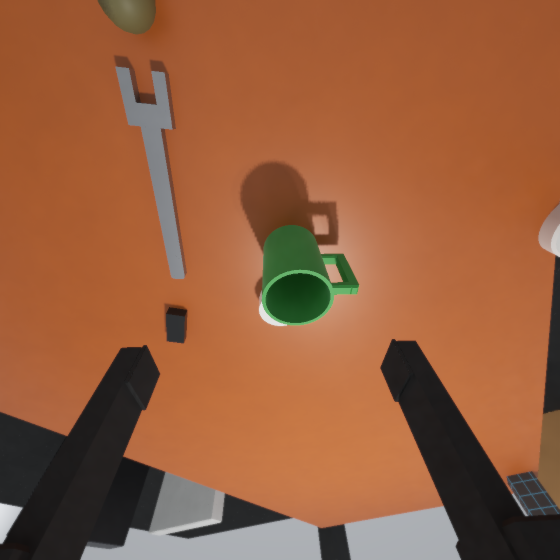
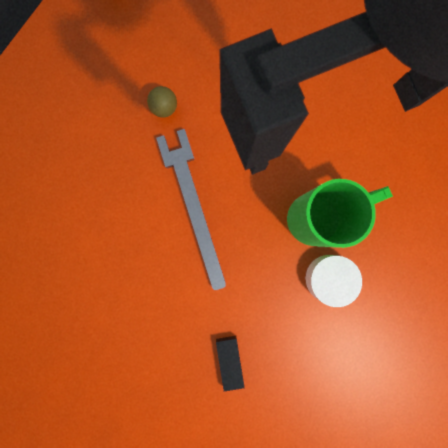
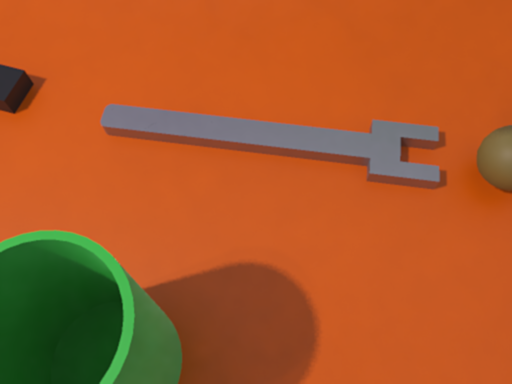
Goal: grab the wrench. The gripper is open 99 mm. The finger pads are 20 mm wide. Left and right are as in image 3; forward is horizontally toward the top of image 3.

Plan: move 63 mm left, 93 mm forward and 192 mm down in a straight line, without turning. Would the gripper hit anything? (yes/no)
yes
